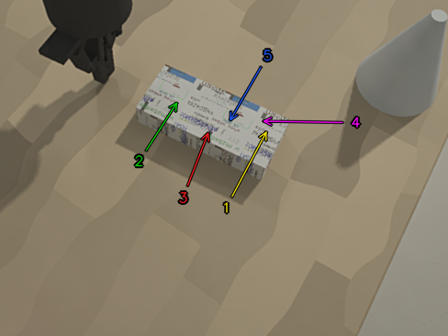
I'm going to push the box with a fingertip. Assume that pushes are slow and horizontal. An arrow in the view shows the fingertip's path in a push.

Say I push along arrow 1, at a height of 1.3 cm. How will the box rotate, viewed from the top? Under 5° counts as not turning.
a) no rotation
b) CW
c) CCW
c
